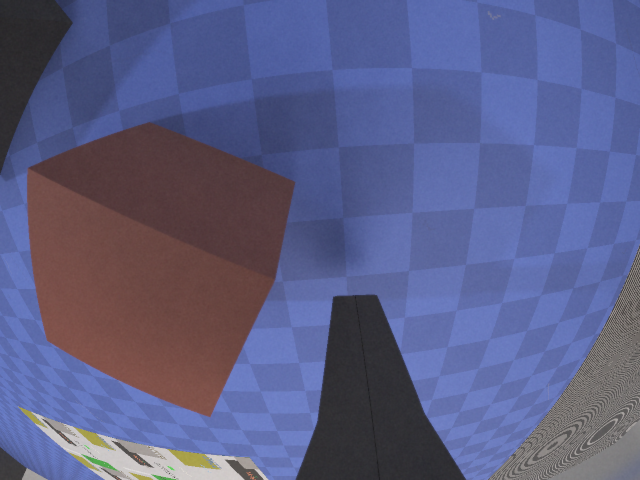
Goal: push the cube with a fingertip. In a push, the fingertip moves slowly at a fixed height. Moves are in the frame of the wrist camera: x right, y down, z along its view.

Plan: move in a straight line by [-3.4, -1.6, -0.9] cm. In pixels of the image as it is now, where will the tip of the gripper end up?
[240, 253]

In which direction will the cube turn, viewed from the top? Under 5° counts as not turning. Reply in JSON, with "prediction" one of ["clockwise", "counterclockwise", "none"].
{"prediction": "none"}

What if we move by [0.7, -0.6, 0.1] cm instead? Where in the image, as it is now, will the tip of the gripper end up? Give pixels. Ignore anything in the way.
[376, 282]
